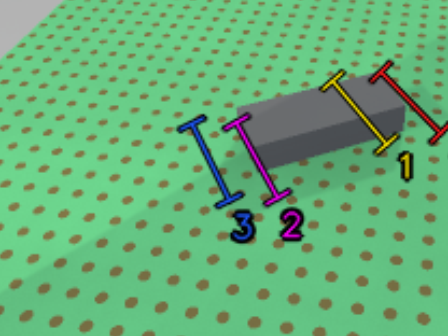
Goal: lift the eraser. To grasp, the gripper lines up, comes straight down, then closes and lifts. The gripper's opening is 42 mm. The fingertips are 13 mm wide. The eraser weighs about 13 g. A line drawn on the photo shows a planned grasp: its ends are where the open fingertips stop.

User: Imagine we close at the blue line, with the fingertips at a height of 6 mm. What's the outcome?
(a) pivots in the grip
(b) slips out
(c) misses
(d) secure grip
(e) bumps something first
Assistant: c
